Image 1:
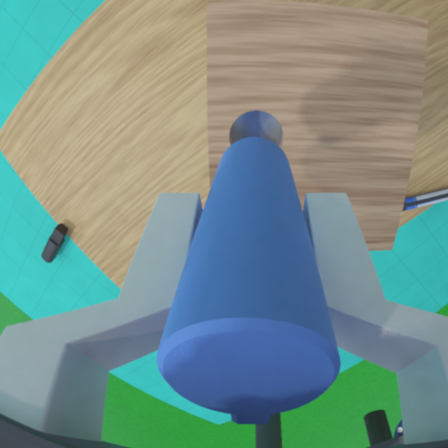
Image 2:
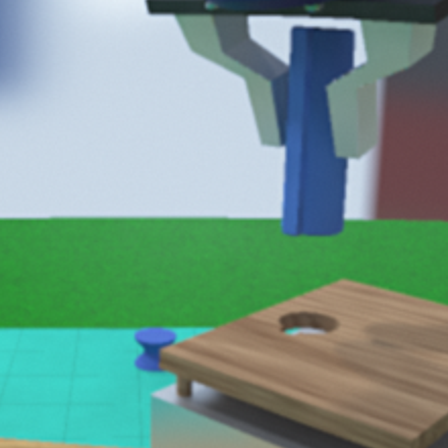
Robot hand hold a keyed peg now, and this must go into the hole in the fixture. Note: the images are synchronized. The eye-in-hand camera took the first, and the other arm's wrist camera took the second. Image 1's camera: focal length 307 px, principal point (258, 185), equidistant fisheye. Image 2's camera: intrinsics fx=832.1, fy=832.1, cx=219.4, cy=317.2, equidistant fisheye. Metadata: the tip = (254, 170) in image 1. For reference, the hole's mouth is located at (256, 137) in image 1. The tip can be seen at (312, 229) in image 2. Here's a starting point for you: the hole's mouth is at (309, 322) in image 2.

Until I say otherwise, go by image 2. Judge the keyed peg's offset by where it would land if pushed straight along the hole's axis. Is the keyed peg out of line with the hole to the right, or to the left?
left

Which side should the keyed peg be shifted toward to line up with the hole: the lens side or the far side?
the far side

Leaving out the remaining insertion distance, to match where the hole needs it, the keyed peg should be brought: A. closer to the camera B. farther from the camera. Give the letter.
B

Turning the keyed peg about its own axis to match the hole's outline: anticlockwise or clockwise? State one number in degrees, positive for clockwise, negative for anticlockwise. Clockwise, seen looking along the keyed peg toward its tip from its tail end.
1.1

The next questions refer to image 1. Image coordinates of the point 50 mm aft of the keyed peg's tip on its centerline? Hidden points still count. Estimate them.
(250, 294)

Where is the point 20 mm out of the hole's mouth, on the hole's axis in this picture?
(256, 152)

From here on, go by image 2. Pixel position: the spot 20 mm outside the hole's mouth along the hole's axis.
(313, 264)

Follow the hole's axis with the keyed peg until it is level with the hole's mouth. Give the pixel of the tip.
(305, 323)

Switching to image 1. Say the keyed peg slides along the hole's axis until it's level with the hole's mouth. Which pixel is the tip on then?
(255, 141)

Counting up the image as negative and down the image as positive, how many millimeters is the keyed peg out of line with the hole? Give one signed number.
+2 mm

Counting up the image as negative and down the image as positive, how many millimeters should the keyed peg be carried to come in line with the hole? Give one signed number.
-2 mm
